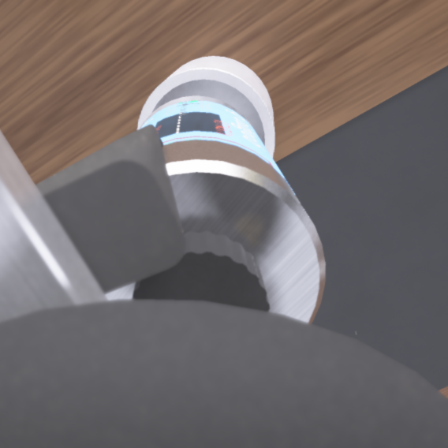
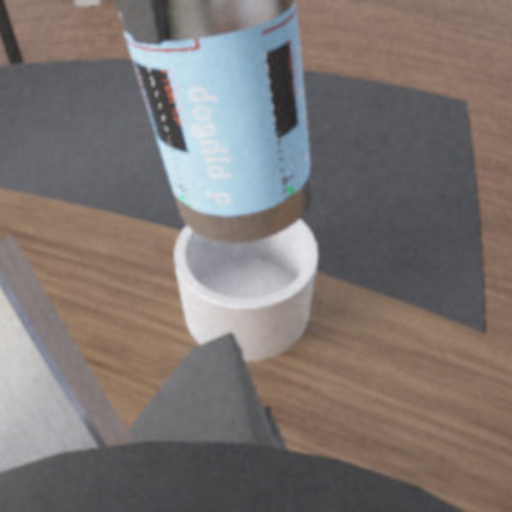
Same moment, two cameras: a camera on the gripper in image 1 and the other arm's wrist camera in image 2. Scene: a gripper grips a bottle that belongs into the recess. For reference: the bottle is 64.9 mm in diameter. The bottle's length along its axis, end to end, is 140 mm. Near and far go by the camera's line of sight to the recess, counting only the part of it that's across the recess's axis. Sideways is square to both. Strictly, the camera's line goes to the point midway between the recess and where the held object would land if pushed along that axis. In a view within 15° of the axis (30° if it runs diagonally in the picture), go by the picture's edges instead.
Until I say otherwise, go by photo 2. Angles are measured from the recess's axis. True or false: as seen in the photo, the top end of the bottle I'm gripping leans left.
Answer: True
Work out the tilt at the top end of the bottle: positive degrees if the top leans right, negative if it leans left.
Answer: -7°
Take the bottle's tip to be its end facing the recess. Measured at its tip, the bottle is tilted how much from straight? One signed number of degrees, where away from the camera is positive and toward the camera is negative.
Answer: -4°
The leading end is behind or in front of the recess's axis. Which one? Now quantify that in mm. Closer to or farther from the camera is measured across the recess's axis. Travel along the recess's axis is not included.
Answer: Behind, 0.3 mm
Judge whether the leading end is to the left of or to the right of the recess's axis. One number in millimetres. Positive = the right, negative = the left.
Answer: 0.5
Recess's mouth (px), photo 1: (204, 144)
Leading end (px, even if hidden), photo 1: (196, 165)
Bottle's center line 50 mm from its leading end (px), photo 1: (197, 196)
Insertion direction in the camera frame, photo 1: [0.12, -0.53, 0.84]
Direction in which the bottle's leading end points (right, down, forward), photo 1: [-0.01, -0.48, 0.88]
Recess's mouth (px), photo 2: (245, 249)
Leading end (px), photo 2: (245, 200)
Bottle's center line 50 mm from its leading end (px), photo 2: (229, 115)
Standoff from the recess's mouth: 37.7 mm
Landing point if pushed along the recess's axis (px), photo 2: (246, 249)
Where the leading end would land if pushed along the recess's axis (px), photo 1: (204, 145)
